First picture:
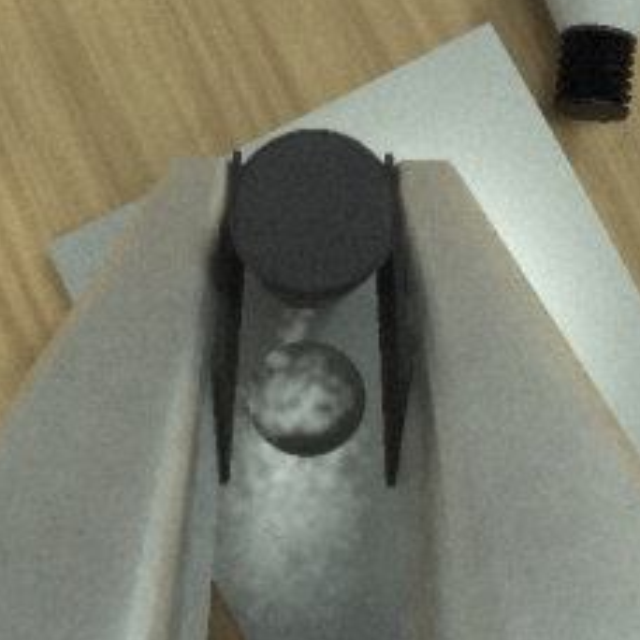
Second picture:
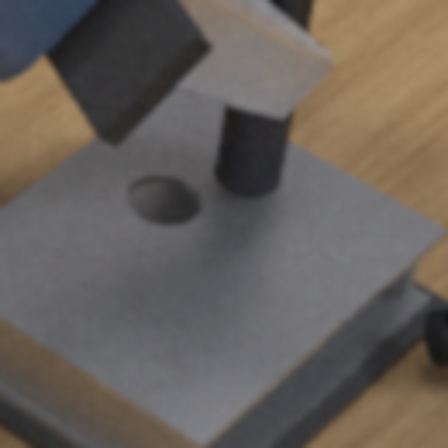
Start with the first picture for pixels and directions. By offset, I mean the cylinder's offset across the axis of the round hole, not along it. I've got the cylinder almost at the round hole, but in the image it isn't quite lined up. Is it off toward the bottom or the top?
top
